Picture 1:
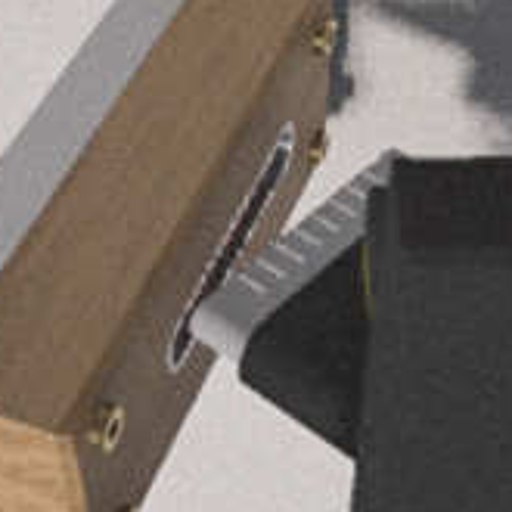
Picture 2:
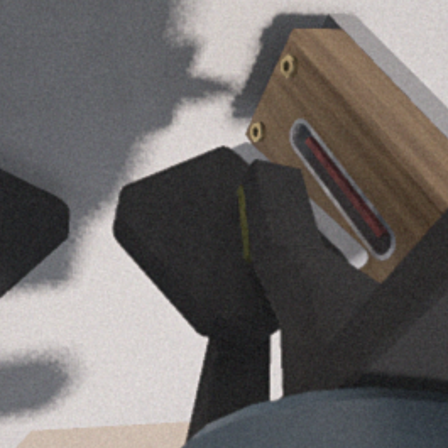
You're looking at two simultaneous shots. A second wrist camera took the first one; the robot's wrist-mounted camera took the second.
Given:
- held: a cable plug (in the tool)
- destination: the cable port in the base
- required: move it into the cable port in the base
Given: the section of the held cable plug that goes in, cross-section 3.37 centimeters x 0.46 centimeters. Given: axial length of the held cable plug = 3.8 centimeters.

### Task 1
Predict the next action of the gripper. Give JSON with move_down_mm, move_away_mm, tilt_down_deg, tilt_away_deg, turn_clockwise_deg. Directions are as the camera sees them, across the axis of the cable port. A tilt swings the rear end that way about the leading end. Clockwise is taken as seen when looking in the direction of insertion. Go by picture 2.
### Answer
{"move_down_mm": -2.5, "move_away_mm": -2.7, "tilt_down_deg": -15, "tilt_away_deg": 13, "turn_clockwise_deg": -3}
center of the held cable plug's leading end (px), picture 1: (298, 236)
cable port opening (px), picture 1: (235, 240)
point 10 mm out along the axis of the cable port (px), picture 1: (322, 265)
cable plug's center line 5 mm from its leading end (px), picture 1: (336, 259)
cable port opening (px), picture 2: (338, 184)
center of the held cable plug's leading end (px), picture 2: (300, 201)
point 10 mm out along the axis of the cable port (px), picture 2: (296, 188)
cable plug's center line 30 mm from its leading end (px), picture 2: (194, 257)
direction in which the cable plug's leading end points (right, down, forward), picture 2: [0.75, -0.34, 0.57]
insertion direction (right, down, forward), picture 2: [0.91, -0.10, 0.40]
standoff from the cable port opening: 7.2 mm
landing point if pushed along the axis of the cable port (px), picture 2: (330, 198)
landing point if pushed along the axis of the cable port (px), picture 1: (234, 218)
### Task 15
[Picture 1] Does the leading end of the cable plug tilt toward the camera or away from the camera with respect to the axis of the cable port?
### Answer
away
